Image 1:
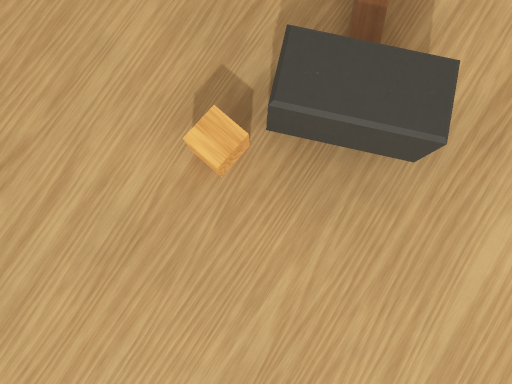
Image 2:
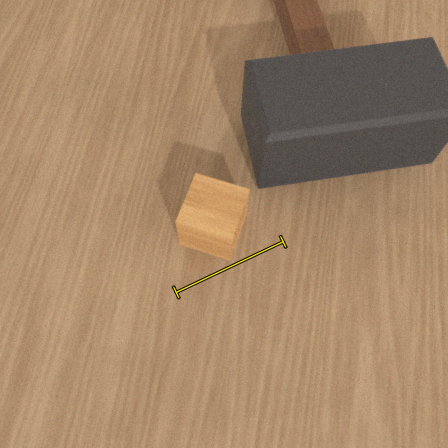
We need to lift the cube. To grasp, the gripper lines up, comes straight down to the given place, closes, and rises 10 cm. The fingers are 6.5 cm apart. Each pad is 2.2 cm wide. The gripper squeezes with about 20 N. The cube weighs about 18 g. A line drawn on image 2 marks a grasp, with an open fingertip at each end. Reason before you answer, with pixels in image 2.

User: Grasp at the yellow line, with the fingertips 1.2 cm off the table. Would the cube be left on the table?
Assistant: Open fingertips: [176, 292] and [283, 241]
Way in: clear.
The fingers overlap it by 1.9 cm from their tips.
They meet a corner or a slope.
That's too steep for friction to hold.
Answer: Yes
